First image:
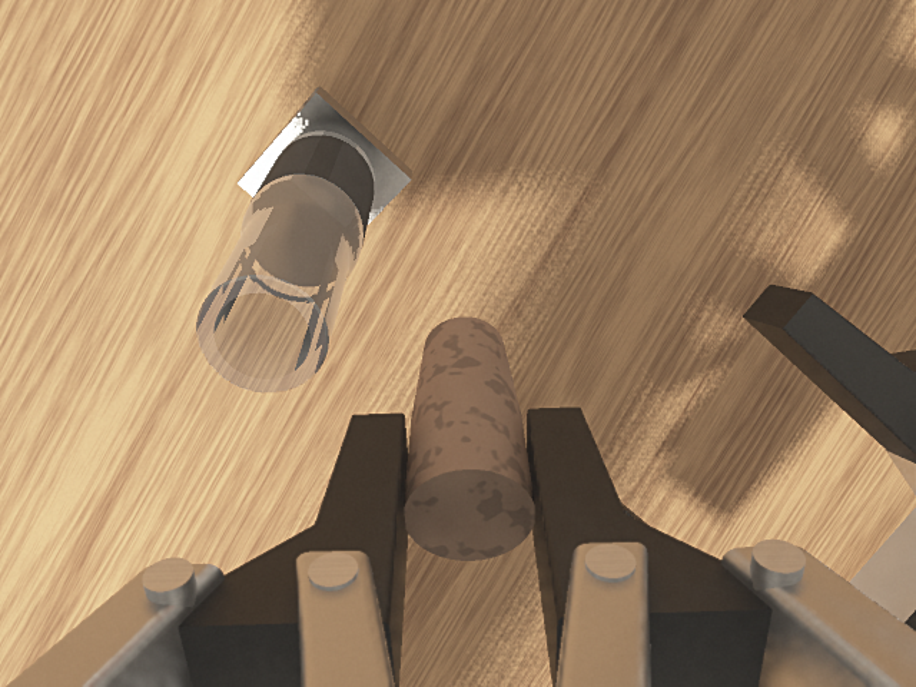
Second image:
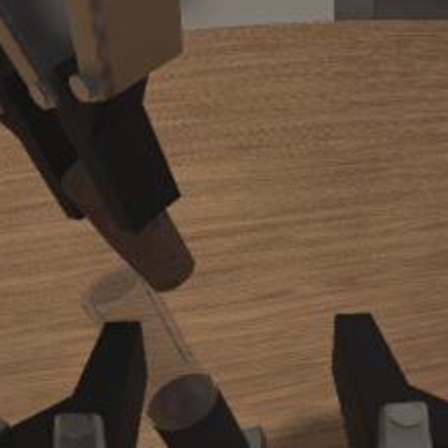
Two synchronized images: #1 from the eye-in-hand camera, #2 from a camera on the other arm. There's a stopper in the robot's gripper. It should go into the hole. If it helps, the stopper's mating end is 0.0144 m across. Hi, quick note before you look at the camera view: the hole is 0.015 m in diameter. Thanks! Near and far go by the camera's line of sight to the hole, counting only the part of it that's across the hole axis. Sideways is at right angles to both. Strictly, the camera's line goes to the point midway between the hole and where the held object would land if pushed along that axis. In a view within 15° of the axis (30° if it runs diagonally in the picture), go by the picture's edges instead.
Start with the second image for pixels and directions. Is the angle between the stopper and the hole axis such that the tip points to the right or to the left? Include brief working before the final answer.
Tip at (172, 273)
10 mm back along its center line: (149, 242)
If it were straight, that would be at (154, 237)
The difference has a component of 6.5 px to the left
At about 4.59 px/mm, that's 6.5 / 4.59 = 1.4 mm
Its tail end leans asin(1.4 / 10) = 8° that way, so its tip points to the right
Answer: right
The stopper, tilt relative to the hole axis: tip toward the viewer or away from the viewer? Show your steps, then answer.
Tip at (172, 273)
10 mm back along its center line: (149, 242)
If it were straight, that would be at (154, 237)
The difference has a component of 1.2 px toward the viewer
At about 1.99 px/mm, that's 1.2 / 1.99 = 0.6 mm
Its tail end leans asin(0.6 / 10) = 3° that way, so its tip points away from the viewer
Answer: away
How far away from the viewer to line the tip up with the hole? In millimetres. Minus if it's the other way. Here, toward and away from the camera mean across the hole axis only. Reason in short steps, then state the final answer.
The second image: tip at (172, 273), hole at (113, 286)
The first image: tip at (464, 349), hole at (262, 337)
Let g be the gap along the axis, d the offset away from the second image's camera, and s the offset to the right in the second image
s ≈ 14.3 mm
In the second image it looks -4.2 mm out along the axis: 0.89 g + 0.46 d - 0.02 s = -4.2
In the first image it looks 27.1 mm across the axis (right is positive): -1.0 d - 0.05 s = 27.1
Solving: g = 10.0 mm, d = -27.8 mm
Answer: 27.8
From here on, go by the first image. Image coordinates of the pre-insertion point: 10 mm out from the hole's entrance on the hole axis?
(250, 368)
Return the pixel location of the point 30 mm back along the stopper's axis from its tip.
(469, 501)
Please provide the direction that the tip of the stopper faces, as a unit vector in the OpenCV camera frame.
[0.00, -0.61, 0.79]
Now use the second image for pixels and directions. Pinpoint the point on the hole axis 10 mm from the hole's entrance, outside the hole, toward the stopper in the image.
(97, 257)
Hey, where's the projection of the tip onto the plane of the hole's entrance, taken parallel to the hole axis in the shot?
(190, 307)
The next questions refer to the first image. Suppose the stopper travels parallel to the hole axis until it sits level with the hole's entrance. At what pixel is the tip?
(463, 318)
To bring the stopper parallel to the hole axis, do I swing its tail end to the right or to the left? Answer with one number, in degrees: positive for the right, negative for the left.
-2
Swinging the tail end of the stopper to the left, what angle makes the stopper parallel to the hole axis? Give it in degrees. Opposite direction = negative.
2
